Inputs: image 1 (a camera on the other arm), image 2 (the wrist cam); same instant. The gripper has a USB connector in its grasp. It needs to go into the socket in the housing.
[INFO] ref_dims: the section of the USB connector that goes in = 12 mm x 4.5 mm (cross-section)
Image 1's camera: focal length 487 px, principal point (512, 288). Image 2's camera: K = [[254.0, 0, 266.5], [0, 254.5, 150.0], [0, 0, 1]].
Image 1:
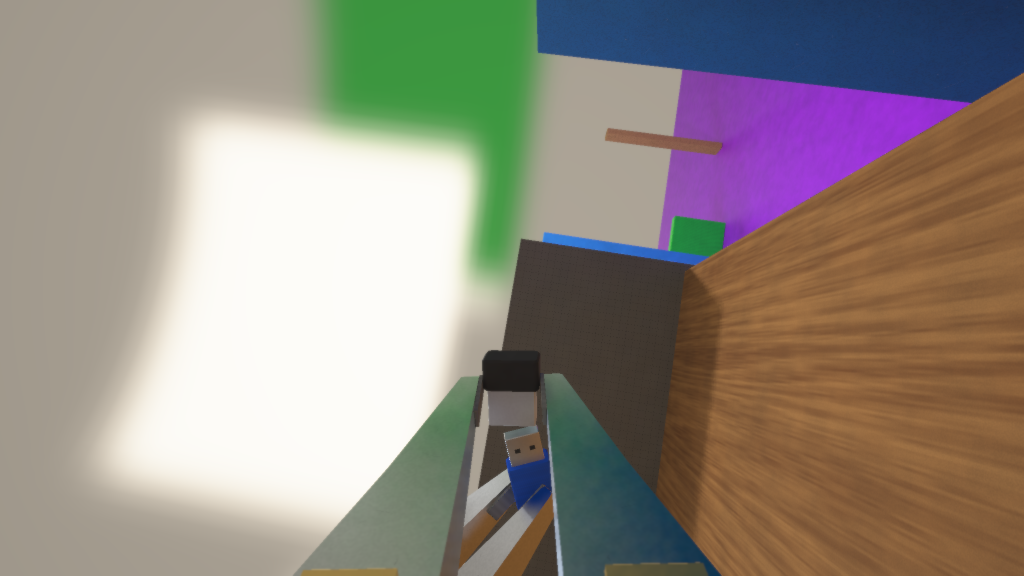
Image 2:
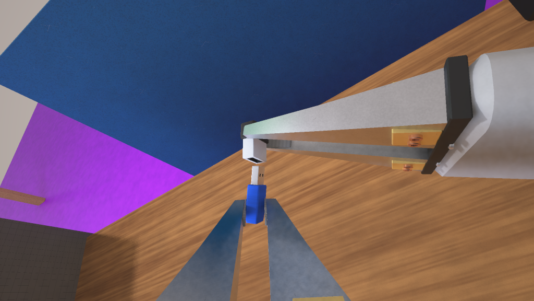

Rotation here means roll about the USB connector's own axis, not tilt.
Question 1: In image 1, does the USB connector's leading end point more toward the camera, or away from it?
Toward
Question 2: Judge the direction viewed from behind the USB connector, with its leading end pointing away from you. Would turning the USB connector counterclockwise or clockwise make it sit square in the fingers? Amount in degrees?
18.6° clockwise
